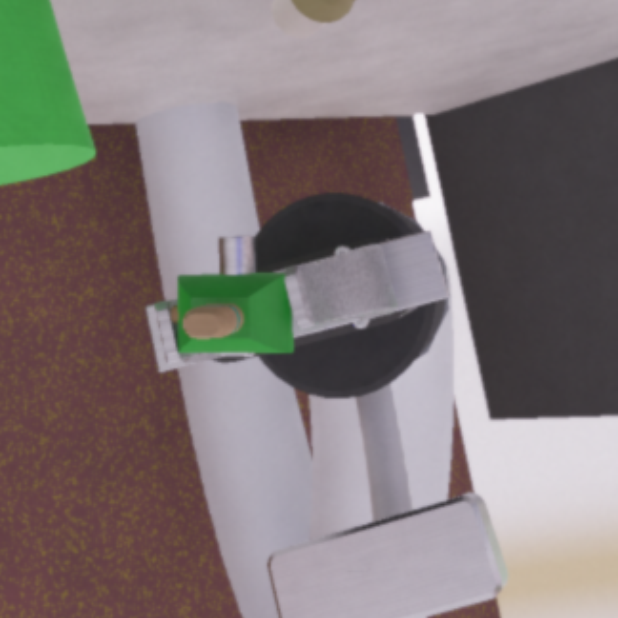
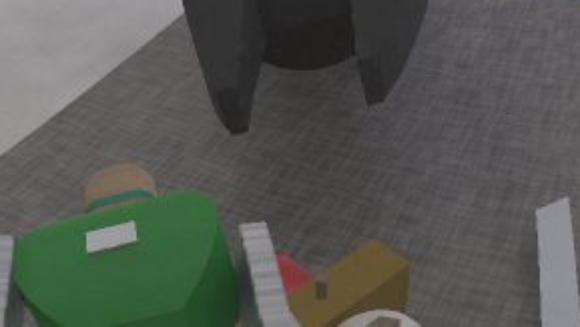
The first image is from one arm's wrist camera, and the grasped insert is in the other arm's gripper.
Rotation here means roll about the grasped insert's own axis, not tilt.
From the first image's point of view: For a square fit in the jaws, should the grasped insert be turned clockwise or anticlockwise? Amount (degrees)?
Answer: Anticlockwise, 13°
